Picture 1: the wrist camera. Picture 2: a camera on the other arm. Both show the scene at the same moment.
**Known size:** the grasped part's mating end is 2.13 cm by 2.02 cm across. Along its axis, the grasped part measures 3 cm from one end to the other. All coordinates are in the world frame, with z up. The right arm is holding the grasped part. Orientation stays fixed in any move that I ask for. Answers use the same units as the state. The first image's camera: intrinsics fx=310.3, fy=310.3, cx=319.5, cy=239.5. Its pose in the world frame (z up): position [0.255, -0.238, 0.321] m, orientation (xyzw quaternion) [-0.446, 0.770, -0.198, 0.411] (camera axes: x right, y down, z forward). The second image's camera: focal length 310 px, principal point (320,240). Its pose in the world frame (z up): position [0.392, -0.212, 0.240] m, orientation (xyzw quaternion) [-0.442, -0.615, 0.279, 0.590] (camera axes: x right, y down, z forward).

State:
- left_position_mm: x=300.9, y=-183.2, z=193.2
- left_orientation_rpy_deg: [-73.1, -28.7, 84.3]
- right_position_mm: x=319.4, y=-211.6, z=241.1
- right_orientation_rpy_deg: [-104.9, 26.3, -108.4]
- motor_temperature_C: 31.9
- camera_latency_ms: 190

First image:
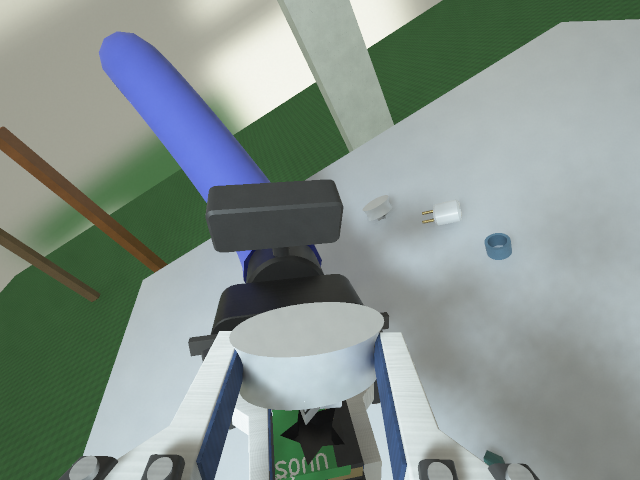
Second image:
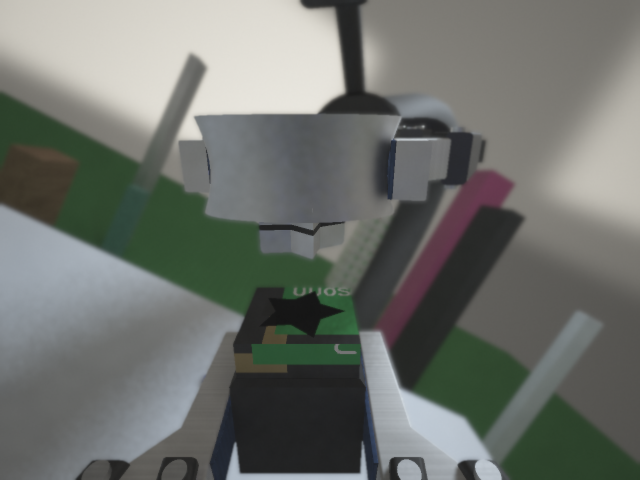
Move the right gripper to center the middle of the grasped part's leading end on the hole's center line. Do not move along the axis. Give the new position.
x=319.6, y=-212.0, z=240.9
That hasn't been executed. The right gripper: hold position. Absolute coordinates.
x=319.4, y=-211.6, z=241.1
